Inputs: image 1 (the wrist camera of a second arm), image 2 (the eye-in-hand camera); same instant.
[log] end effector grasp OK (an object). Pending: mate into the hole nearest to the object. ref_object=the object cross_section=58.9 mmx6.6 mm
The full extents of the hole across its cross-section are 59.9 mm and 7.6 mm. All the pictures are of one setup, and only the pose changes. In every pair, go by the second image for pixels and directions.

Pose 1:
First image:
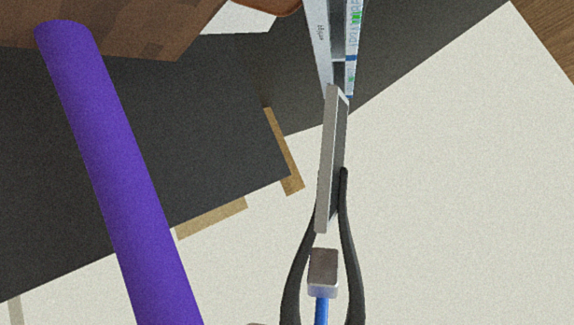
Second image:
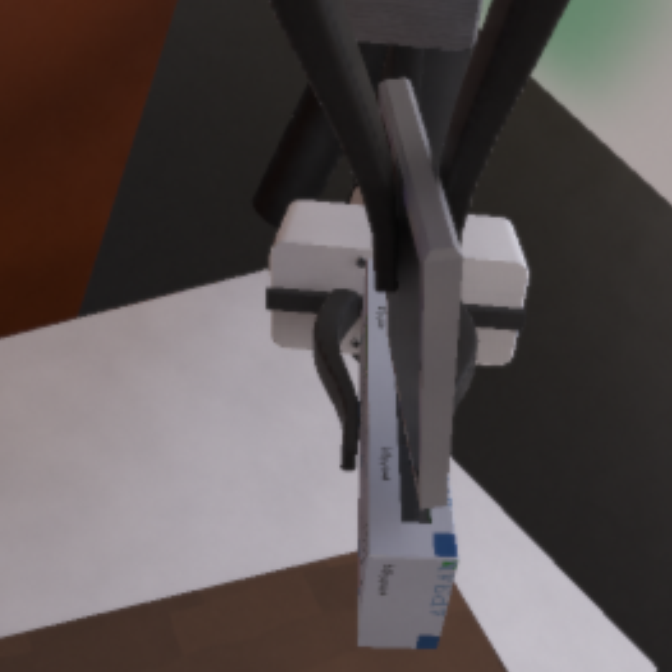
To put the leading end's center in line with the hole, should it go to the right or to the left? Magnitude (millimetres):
Left, 0.1 mm
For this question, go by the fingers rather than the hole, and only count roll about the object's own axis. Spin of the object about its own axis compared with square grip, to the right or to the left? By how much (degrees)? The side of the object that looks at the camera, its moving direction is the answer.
Right, 7°
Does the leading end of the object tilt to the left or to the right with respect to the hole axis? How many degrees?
Right, 5°
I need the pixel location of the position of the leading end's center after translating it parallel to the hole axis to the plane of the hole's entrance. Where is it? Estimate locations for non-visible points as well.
[411, 443]

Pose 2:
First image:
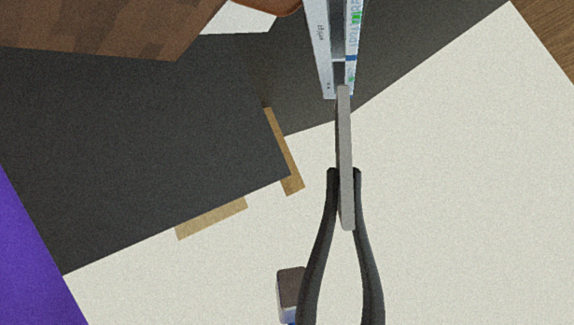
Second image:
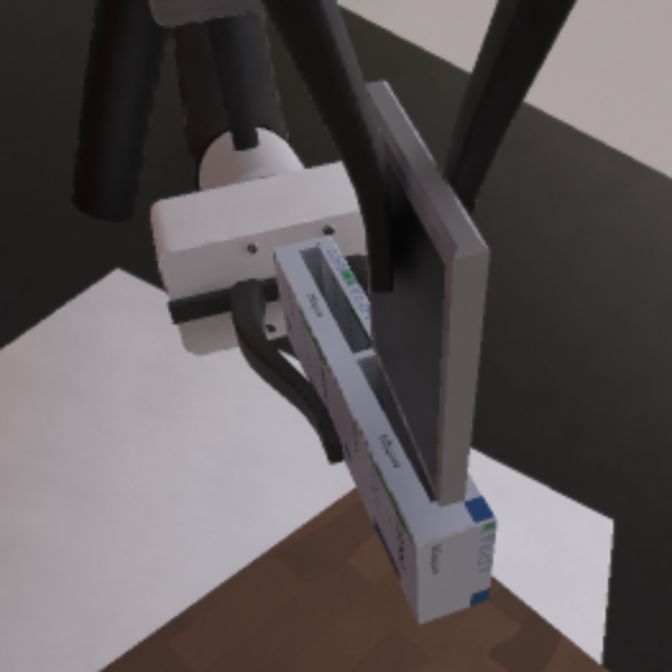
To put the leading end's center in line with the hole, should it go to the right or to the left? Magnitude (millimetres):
Left, 3.2 mm
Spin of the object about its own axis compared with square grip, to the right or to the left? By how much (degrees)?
Right, 16°
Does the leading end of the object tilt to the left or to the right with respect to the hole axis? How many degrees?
Left, 1°
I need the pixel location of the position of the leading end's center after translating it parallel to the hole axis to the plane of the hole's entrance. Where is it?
[415, 440]

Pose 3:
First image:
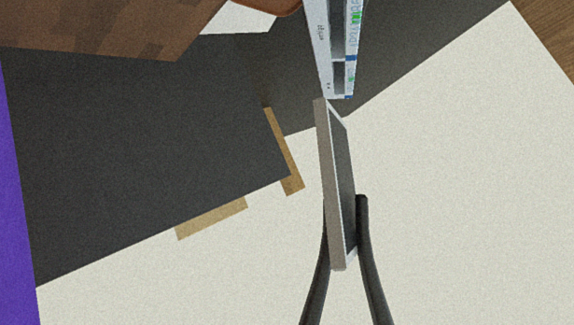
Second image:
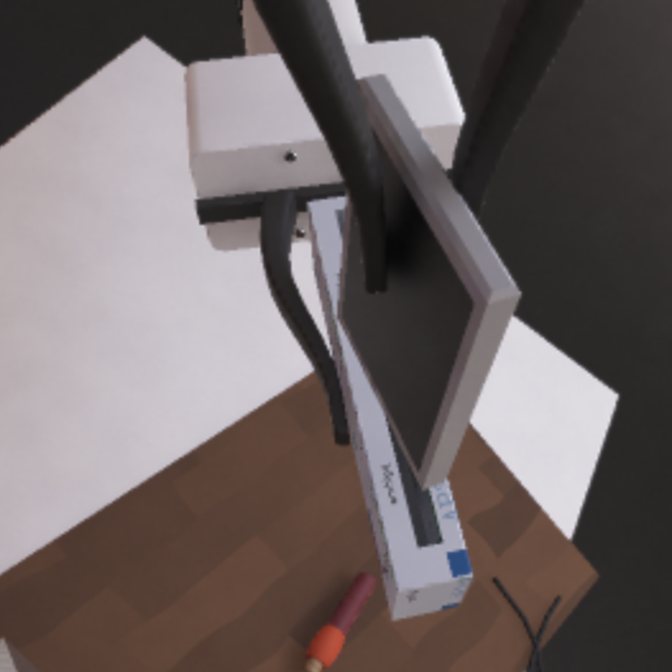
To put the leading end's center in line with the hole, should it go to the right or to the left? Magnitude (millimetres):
Right, 7.0 mm
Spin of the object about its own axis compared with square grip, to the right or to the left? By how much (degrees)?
Right, 22°
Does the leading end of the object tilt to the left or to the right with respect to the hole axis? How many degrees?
Left, 4°
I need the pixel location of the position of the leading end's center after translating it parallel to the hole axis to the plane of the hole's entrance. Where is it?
[385, 433]

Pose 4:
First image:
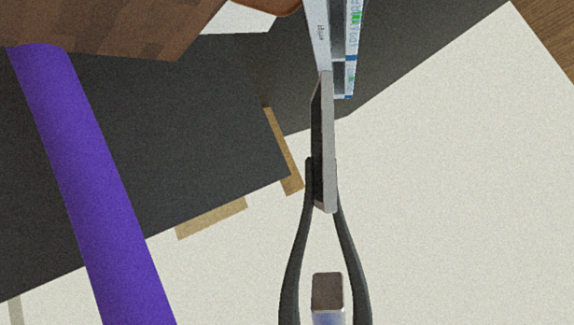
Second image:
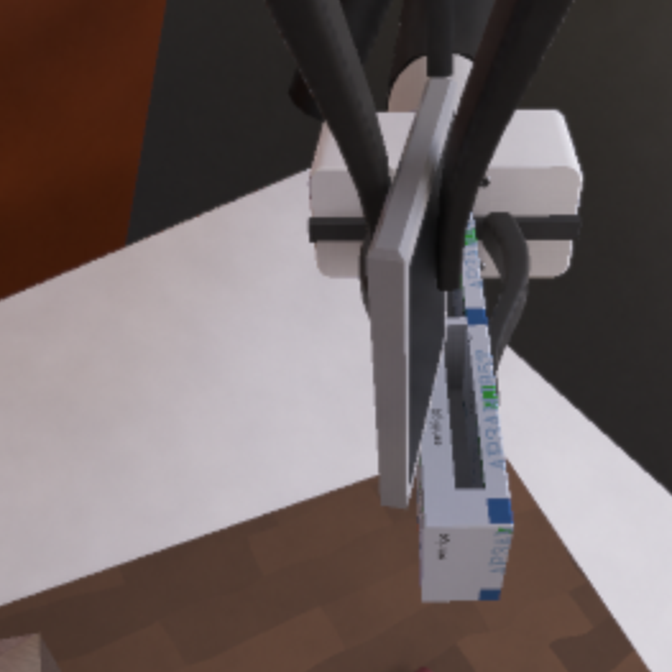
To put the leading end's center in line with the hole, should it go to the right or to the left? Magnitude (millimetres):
Right, 12.4 mm
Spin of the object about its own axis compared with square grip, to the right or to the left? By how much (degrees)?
Left, 13°
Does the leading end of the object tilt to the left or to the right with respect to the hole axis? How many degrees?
0°
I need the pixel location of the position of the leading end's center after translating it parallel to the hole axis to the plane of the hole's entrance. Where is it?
[415, 422]
